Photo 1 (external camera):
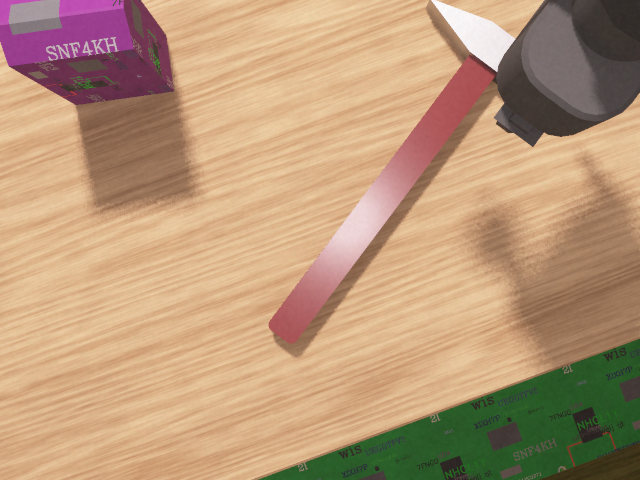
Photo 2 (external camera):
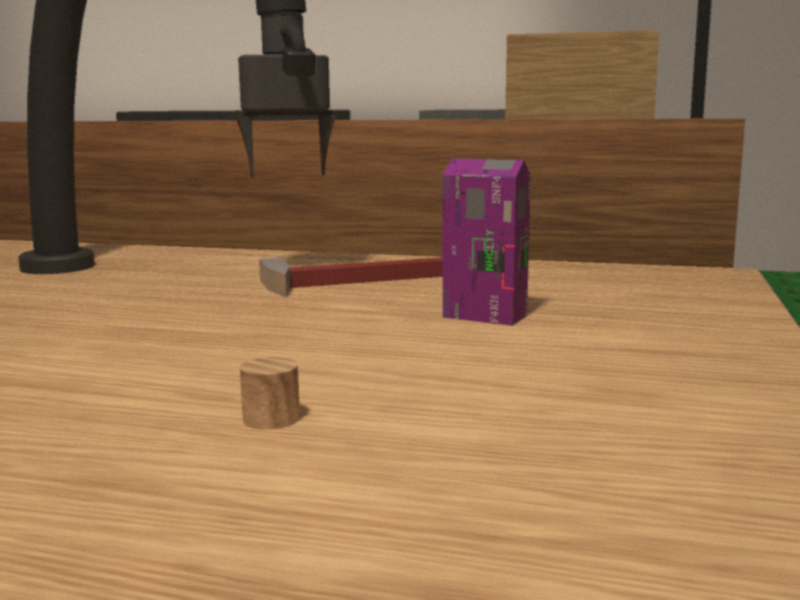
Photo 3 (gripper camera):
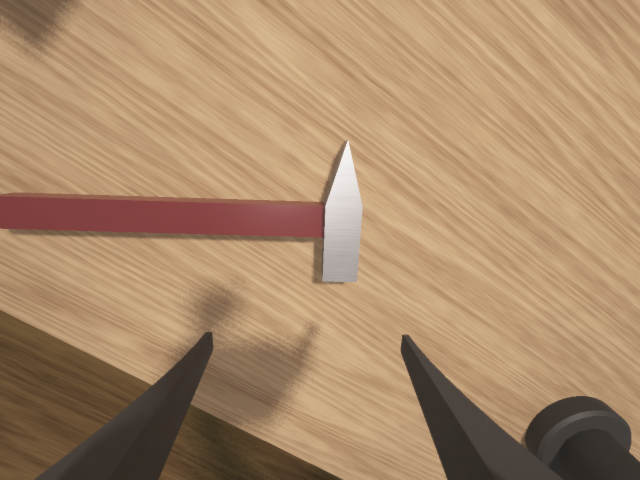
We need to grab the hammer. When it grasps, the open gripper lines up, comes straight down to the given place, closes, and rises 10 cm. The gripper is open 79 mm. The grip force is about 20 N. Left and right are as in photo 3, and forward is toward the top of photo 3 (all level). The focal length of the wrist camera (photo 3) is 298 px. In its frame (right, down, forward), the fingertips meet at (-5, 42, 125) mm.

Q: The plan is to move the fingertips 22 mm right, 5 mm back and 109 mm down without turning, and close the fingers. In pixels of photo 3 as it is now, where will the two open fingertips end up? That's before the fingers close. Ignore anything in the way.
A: (287, 260) and (388, 262)

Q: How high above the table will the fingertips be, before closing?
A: 12 mm

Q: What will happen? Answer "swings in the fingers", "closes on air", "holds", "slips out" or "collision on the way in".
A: holds

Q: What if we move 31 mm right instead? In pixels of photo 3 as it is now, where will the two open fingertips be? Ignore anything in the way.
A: (287, 339) and (473, 341)

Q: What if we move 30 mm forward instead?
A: (204, 272) and (407, 276)

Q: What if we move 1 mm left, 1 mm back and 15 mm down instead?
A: (221, 322) and (390, 324)

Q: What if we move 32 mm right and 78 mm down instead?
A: (297, 268) and (414, 271)

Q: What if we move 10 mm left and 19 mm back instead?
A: (193, 379) and (375, 380)

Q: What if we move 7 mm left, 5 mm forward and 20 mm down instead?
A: (210, 305) and (375, 307)
